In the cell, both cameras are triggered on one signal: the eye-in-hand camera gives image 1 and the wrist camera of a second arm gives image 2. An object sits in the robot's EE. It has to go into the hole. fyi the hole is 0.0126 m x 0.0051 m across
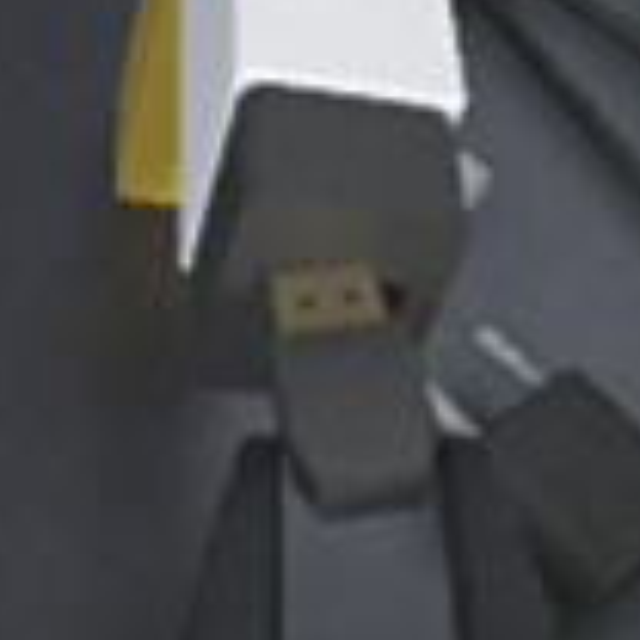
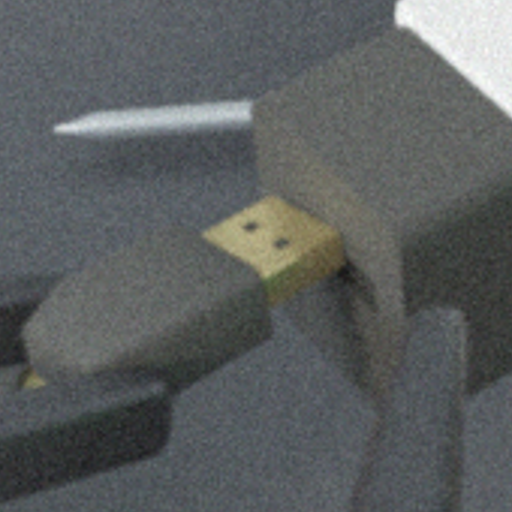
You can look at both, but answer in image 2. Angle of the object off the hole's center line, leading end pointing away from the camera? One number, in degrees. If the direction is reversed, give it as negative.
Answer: 8.4

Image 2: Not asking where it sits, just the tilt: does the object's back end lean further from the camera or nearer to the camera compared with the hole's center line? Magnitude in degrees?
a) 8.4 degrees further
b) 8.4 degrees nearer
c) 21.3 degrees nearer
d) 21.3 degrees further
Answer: b

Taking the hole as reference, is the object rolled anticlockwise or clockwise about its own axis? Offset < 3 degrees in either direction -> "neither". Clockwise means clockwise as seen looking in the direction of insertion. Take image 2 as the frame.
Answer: anticlockwise

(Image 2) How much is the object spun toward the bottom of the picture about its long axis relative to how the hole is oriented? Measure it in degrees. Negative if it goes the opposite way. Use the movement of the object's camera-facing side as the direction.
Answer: -13.6
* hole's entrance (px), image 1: (352, 293)
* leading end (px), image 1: (320, 280)
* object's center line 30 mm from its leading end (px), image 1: (368, 471)
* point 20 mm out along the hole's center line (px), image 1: (364, 425)
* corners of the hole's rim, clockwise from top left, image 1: (307, 273), (408, 286), (396, 313), (297, 301)
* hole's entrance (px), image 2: (343, 266)
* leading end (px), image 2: (309, 229)
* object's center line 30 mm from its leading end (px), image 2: (86, 356)
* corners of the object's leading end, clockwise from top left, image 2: (272, 194), (341, 231), (346, 265), (278, 227)
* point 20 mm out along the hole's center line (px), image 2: (190, 353)
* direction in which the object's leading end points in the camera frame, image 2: [0.72, -0.47, 0.52]
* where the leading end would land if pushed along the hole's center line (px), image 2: (316, 225)
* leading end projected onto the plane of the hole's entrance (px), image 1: (319, 274)

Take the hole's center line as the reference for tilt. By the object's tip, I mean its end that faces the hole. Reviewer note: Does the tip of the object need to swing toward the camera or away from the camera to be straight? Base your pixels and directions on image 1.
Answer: The tip needs to swing 4.4° toward the camera.

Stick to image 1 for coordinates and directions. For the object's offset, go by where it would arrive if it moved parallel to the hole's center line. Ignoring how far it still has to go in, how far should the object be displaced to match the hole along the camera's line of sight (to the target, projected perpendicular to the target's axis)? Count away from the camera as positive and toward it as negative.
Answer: +4 mm
